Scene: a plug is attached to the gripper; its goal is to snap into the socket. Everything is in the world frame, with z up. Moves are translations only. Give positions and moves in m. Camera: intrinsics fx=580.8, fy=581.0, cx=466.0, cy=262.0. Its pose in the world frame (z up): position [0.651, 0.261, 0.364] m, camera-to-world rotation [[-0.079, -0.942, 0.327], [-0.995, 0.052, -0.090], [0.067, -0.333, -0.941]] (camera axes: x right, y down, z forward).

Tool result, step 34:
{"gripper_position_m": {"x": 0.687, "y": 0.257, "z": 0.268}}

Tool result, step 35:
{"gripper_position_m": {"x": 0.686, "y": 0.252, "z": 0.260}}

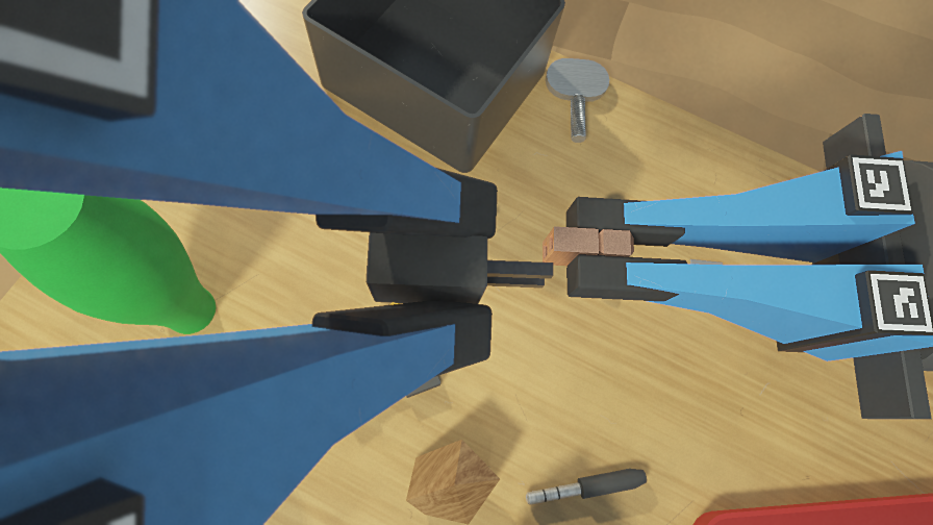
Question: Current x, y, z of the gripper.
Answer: {"x": 0.686, "y": 0.252, "z": 0.260}
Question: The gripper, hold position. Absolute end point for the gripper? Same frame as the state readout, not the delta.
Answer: {"x": 0.686, "y": 0.252, "z": 0.260}
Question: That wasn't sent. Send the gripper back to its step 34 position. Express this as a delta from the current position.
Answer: {"x": 0.001, "y": 0.005, "z": 0.008}
